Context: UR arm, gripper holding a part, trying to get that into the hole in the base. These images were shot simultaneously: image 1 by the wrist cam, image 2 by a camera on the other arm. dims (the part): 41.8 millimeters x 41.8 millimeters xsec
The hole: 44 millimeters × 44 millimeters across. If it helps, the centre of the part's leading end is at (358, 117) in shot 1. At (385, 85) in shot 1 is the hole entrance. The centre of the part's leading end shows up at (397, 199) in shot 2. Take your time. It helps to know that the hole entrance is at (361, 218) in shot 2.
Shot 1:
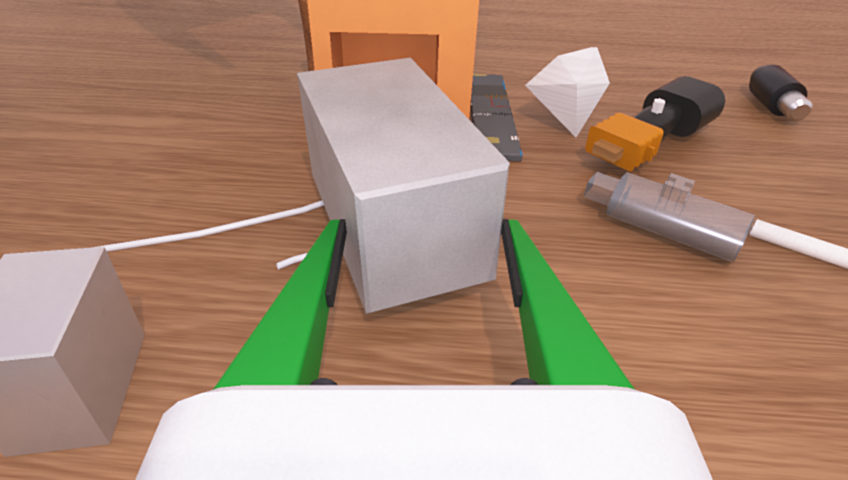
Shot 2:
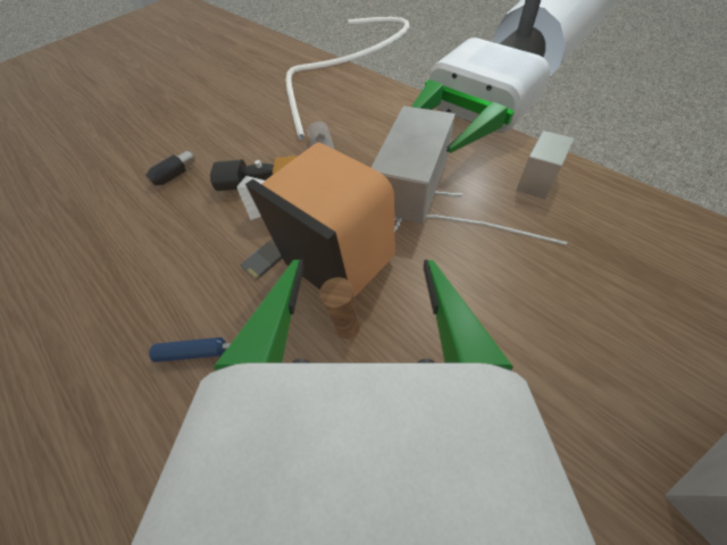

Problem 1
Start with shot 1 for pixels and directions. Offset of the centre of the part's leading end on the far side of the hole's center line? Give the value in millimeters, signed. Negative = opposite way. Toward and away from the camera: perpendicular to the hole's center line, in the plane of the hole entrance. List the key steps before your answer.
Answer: Shot 1: tip at (358, 117), hole at (385, 85)
Shot 2: tip at (397, 199), hole at (361, 218)
Let g be the gap along the axis, d the offset away from shot 1's camera, and s the offset to the right in shot 1
s ≈ -8.4 mm
In shot 1 it looks 13.2 mm out along the axis: 0.4 g + 0.92 d + 0.04 s = 13.2
In shot 2 it looks 28.4 mm out along the axis: 0.89 g - 0.33 d - 0.33 s = 28.4
Solving: g = 29.5 mm, d = 1.9 mm
Answer: +1.9
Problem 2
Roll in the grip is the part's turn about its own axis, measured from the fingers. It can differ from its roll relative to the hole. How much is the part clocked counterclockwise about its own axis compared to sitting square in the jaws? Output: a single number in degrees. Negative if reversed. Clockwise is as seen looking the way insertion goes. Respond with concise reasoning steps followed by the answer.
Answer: Across its tip, its midline runs from (307, 125) to (407, 109)
Square in the fingers, that would run from (307, 125) to (407, 109)
So it's rolled about 0°
Answer: 0
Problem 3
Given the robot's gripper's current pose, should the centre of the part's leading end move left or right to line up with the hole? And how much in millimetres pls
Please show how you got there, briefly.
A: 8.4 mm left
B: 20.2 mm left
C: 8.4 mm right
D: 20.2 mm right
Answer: Tip at (358, 117), hole at (385, 85)
Gap along the axis ≈ 29.6 mm
Pushed straight in, it lands at (365, 85)
Its miss has a component of 19.8 px left
Scale that way ≈ 2.37 px/mm
Offset = 19.8 / 2.37 = 8.4 mm
Answer: C
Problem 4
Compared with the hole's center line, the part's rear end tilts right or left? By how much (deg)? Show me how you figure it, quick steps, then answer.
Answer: Tip at (358, 117)
50 mm back along its center line: (399, 184)
If it were straight, that would be at (343, 189)
The difference has a component of 54.1 px right
At about 3.2 px/mm, that's 54.1 / 3.2 = 16.9 mm
Its rear end leans asin(16.9 / 50) = 20° that way, so its tip points left
Answer: Right, 20°
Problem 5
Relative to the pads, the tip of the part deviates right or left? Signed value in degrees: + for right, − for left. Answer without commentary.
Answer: -20
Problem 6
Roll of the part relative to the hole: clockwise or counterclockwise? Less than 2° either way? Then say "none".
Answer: none
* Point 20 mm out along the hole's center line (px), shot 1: (382, 106)
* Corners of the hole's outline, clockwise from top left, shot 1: (329, 31), (439, 34), (435, 133), (337, 131)
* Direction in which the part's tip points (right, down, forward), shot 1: [-0.35, -0.59, 0.73]
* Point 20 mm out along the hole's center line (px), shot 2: (379, 202)
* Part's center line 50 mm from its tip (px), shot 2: (416, 155)
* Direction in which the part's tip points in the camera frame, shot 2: [-0.35, 0.80, -0.48]
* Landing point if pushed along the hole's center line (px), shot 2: (371, 224)
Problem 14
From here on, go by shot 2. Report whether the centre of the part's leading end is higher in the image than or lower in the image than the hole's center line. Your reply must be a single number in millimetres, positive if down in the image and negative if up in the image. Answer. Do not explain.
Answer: +7.4
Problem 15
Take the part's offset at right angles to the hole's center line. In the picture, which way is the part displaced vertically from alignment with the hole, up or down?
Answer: Down
